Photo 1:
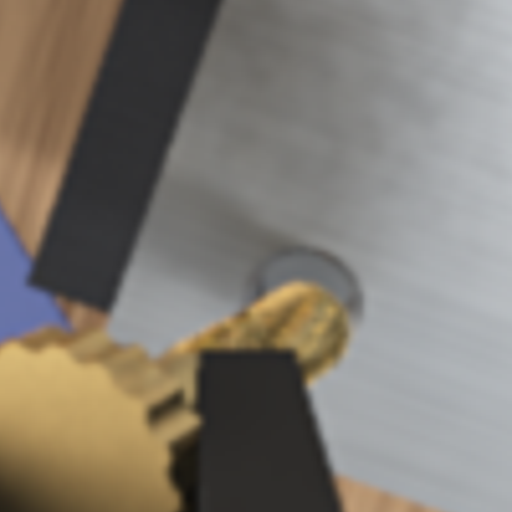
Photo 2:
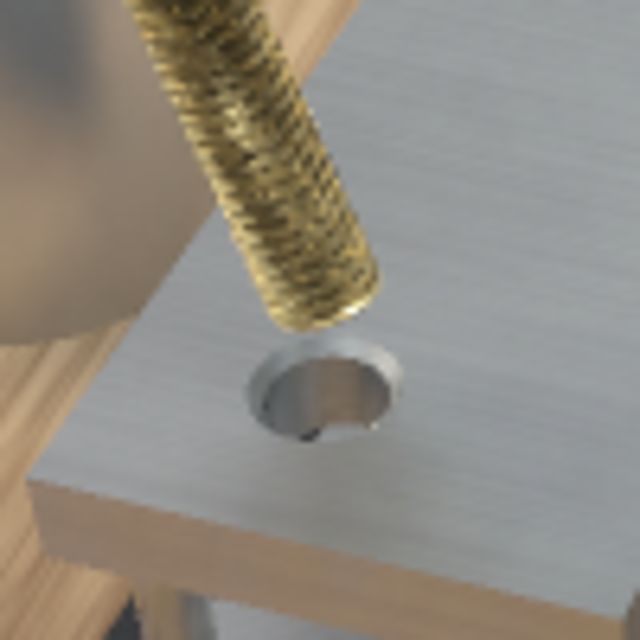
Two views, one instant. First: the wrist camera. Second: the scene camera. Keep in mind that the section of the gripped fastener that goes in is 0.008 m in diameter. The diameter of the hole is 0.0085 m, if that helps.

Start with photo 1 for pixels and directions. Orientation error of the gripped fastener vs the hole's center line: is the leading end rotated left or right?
right

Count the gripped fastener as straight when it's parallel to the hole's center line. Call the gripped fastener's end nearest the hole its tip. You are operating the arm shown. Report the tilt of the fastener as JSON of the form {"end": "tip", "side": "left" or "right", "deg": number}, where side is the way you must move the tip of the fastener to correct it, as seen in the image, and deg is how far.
{"end": "tip", "side": "left", "deg": 17}

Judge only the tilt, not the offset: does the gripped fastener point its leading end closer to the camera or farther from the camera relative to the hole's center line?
farther

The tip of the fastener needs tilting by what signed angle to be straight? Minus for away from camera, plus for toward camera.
+6°

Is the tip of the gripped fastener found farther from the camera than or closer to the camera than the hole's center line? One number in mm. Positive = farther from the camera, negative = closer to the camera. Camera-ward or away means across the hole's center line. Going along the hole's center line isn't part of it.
-1

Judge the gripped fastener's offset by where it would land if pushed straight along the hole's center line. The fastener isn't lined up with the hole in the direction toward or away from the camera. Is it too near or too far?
Too near
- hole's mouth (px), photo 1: (303,304)
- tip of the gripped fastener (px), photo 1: (306,329)
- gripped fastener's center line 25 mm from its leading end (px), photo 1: (190,399)
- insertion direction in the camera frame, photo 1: [0.12, -0.40, 0.91]
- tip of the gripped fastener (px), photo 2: (328,299)
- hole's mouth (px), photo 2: (325,388)
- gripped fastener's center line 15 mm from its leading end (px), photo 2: (244,113)
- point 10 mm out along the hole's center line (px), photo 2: (308,279)
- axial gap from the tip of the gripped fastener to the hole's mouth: 7 mm
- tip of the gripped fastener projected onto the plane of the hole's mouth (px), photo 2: (340,379)
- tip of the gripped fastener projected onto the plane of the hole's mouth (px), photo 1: (313,296)
